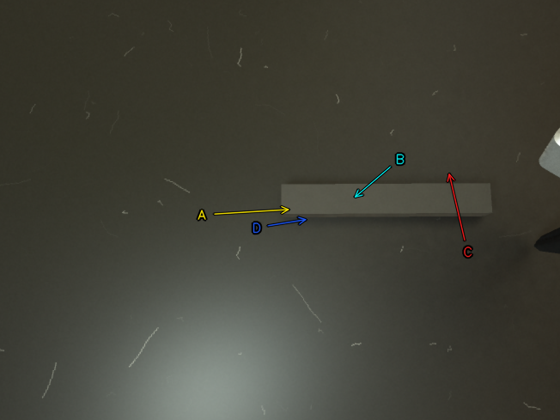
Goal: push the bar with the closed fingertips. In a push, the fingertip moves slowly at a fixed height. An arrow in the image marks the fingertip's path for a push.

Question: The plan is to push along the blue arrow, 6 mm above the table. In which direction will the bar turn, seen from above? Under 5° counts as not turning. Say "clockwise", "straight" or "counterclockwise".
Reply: straight
